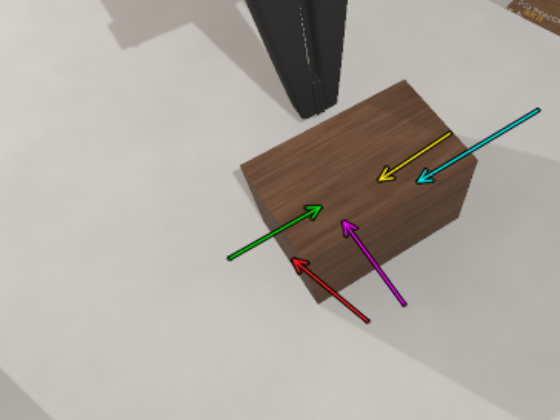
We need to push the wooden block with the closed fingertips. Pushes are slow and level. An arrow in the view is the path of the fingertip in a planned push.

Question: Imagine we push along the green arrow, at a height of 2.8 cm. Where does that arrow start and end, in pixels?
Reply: From (229, 258) to (319, 207)

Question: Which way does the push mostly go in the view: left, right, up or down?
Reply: right

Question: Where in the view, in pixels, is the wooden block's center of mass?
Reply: (360, 194)

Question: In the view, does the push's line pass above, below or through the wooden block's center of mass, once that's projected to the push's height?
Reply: Through it

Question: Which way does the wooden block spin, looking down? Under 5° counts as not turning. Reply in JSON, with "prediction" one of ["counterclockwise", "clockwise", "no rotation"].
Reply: {"prediction": "no rotation"}
